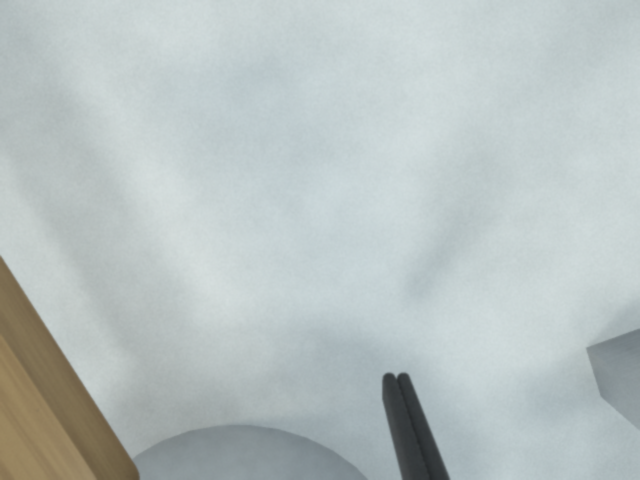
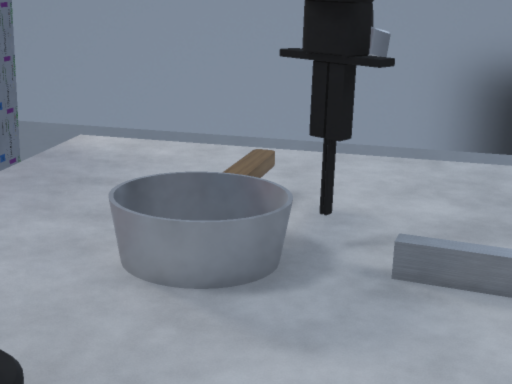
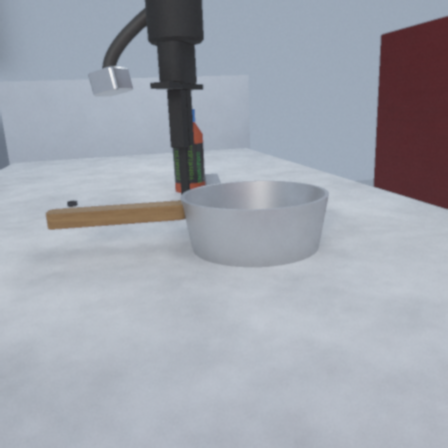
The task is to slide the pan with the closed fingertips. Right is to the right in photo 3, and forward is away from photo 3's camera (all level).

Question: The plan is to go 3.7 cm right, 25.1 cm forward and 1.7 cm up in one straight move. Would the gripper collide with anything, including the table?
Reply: No
